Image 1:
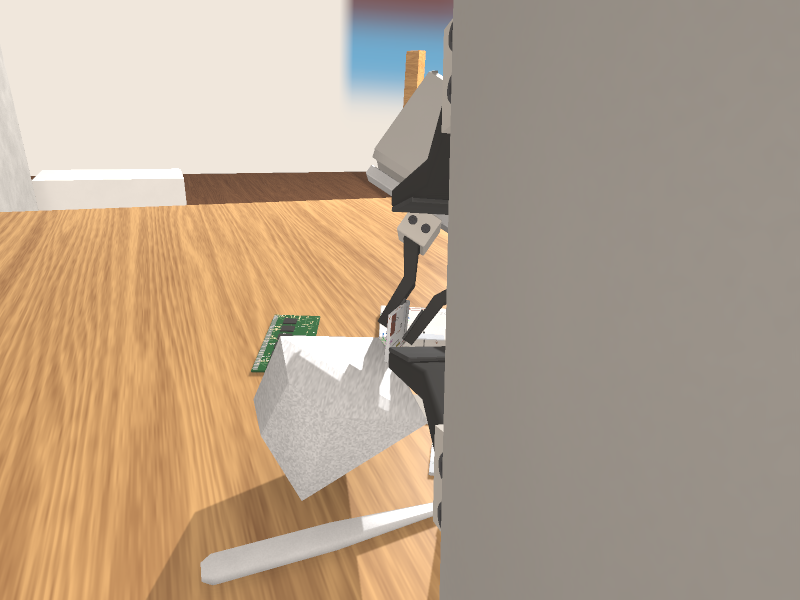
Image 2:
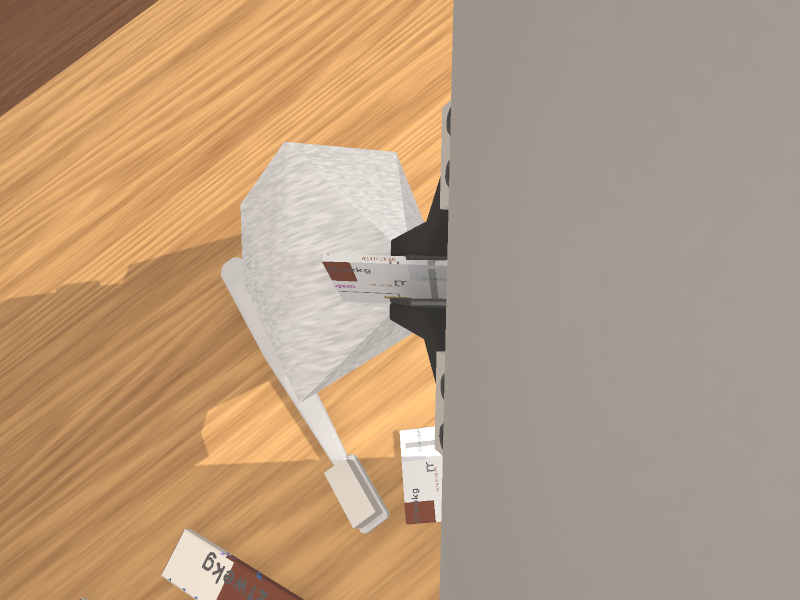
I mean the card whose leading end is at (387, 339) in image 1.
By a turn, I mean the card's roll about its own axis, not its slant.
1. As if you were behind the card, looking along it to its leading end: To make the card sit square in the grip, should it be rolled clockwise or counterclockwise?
Counterclockwise
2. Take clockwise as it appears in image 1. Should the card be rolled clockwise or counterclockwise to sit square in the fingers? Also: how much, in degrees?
26° clockwise
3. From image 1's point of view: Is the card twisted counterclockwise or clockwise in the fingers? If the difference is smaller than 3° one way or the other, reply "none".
Counterclockwise
